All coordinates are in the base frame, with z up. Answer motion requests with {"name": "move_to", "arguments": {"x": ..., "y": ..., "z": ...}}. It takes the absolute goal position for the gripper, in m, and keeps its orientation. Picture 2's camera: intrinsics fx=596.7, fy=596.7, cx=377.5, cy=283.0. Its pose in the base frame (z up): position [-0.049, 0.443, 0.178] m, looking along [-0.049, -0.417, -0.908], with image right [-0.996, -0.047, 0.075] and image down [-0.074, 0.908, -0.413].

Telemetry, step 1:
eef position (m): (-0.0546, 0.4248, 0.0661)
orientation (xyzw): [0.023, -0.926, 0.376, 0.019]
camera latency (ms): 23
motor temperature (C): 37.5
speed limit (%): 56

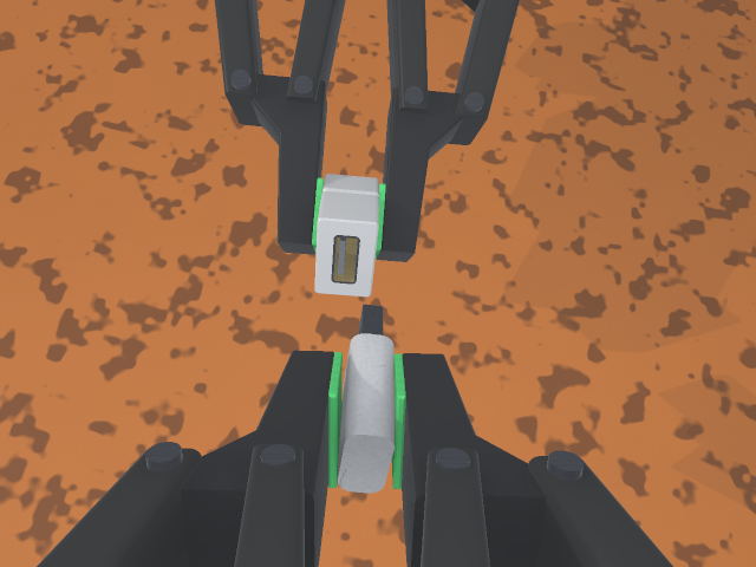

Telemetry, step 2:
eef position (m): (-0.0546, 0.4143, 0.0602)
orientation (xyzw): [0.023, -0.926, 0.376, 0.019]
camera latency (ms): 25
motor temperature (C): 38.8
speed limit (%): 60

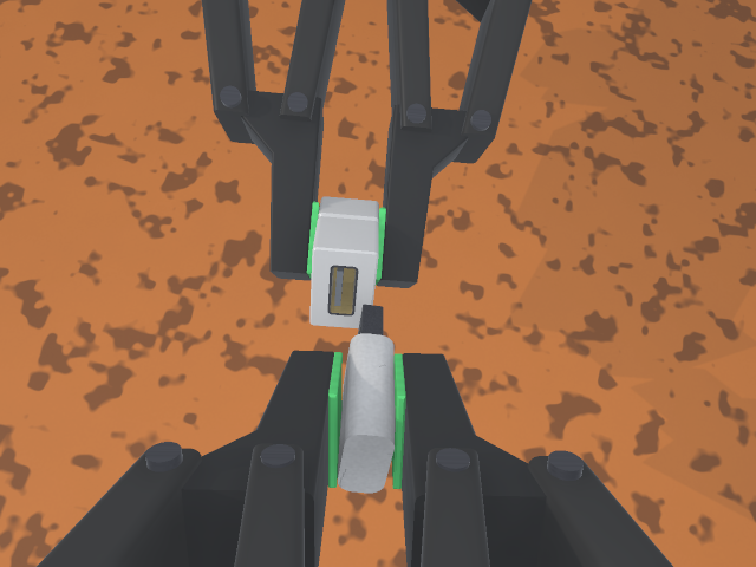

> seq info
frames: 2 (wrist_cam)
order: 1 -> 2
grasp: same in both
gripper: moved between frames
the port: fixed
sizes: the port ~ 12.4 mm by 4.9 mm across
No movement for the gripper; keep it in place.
{"name": "move_to", "arguments": {"x": -0.0546, "y": 0.4143, "z": 0.0602}}
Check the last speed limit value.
60%
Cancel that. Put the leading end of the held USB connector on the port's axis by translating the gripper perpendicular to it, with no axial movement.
{"name": "move_to", "arguments": {"x": -0.0481, "y": 0.4101, "z": 0.0677}}
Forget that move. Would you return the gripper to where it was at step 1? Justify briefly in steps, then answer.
Now at (-0.0546, 0.4143, 0.0602)
Move by (0.0000, 0.0105, 0.0059)
x: -0.0546 + 0.0000 = -0.0546
y: 0.4143 + 0.0105 = 0.4248
z: 0.0602 + 0.0059 = 0.0661
So: {"name": "move_to", "arguments": {"x": -0.0546, "y": 0.4248, "z": 0.0661}}
